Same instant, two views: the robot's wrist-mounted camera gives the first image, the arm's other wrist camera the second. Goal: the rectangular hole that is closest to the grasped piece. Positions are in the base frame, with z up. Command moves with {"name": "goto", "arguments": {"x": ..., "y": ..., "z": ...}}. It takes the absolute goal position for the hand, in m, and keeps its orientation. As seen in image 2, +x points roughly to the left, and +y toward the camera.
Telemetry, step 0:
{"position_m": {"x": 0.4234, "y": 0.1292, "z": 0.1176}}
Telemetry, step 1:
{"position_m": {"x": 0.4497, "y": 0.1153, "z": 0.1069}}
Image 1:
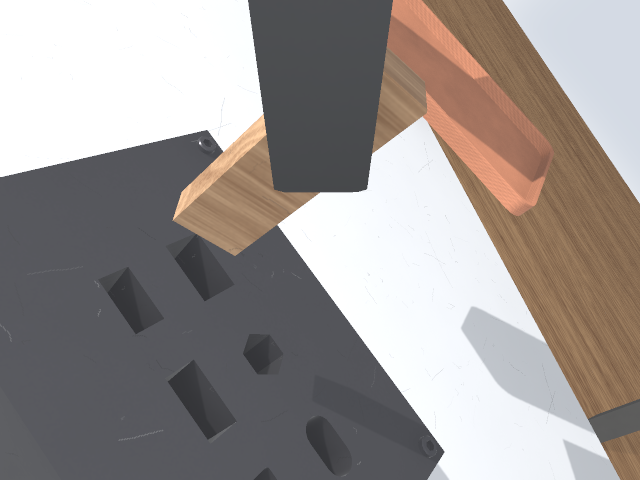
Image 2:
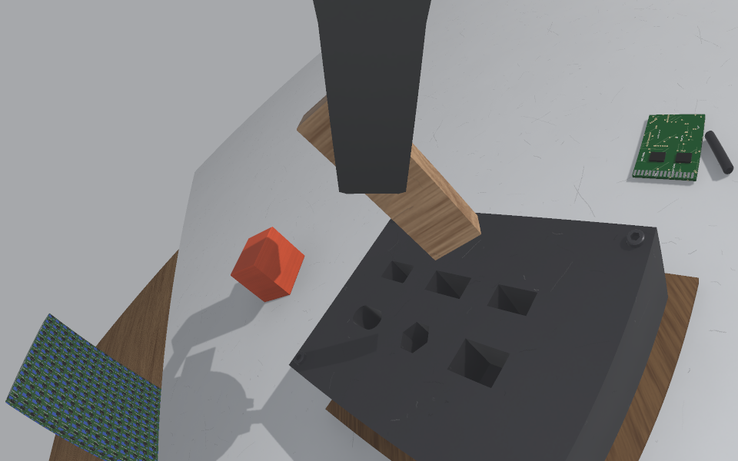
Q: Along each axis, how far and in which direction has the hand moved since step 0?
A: {"x": 0.0263, "y": -0.0139, "z": -0.0107}

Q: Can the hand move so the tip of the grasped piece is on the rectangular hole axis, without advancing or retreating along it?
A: {"name": "goto", "arguments": {"x": 0.4475, "y": 0.1150, "z": 0.1069}}
